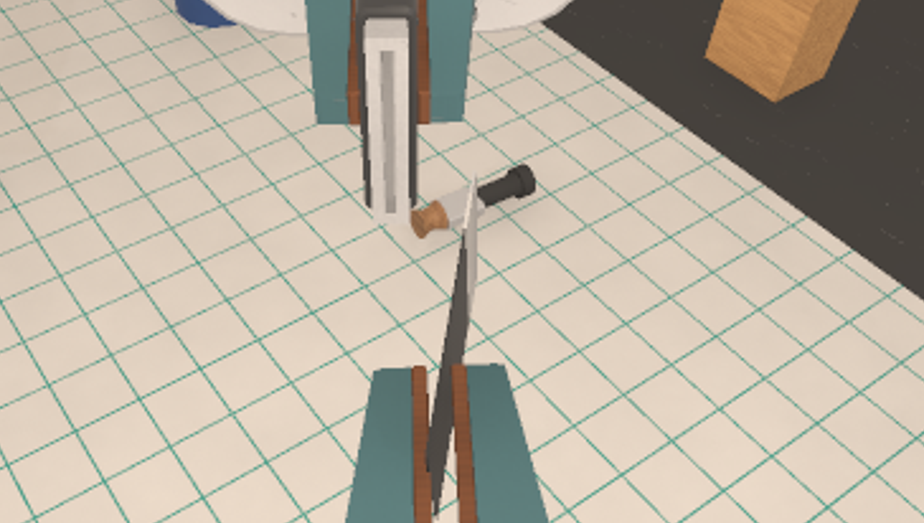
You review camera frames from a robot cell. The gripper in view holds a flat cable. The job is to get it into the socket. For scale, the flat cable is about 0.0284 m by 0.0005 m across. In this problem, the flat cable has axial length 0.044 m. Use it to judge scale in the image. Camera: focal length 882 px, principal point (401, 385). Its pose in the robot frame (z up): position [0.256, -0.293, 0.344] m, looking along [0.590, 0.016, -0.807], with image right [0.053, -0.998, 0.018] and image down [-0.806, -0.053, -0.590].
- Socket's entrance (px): (389, 140)
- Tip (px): (475, 227)
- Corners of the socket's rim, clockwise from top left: (381, 53), (392, 52), (395, 214), (386, 214)
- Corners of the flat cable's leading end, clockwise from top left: (472, 173), (476, 173), (477, 272), (474, 272)
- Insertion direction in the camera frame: [-0.01, -0.78, 0.63]
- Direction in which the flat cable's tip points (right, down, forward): [0.17, -0.90, 0.39]
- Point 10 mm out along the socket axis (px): (388, 181)
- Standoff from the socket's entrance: 9 mm
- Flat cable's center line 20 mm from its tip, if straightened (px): (483, 320)
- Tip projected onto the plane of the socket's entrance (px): (471, 189)
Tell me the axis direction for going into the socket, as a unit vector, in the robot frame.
[1.00, 0.06, -0.05]
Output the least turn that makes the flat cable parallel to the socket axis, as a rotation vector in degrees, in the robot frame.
[0, 16, 10]
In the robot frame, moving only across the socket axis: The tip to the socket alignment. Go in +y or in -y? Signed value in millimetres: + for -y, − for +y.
-14
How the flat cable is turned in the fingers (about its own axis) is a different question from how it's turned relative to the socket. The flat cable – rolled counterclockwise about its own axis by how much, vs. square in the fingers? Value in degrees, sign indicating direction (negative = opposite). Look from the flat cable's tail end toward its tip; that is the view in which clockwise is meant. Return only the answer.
1
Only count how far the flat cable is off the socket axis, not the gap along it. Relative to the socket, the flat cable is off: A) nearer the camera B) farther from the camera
B
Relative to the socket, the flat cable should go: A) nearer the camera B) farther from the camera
A
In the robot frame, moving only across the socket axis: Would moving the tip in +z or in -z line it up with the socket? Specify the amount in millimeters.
9 mm +z
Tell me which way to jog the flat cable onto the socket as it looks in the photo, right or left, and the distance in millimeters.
Left, 13 millimeters
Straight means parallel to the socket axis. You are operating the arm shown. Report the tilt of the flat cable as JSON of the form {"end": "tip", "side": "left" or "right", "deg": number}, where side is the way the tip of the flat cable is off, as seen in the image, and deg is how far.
{"end": "tip", "side": "right", "deg": 11}
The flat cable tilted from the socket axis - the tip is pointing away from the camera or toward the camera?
Toward
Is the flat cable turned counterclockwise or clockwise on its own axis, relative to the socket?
Counterclockwise
